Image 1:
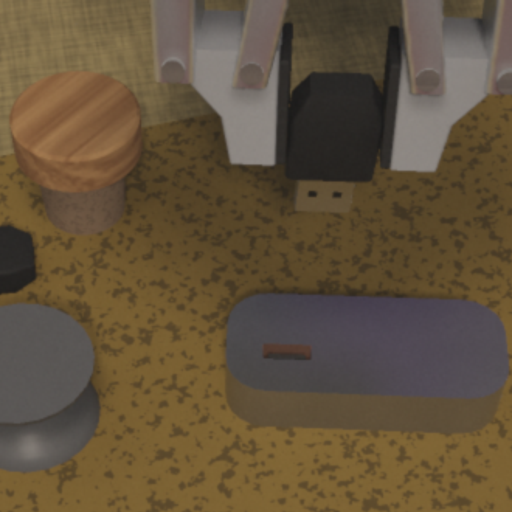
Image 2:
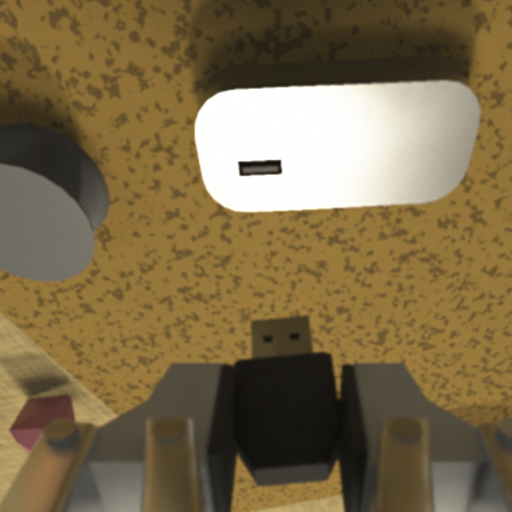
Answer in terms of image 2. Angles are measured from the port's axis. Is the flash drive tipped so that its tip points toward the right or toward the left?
Its tip points toward the left.
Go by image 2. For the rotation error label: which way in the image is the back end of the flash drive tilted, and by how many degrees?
Right, 2°
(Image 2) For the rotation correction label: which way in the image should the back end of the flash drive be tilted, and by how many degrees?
Left, 2°
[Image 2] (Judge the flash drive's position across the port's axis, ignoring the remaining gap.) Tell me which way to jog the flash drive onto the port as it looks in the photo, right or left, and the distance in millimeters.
Left, 4.9 millimeters
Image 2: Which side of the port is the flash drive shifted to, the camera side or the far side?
The far side, 3.0 mm.
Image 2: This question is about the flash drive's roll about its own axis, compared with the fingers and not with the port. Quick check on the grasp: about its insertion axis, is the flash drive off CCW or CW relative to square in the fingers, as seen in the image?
CCW
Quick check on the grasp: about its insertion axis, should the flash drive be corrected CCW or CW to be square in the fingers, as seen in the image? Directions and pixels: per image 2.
CW
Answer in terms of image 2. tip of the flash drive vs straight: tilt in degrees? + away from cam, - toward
-2°
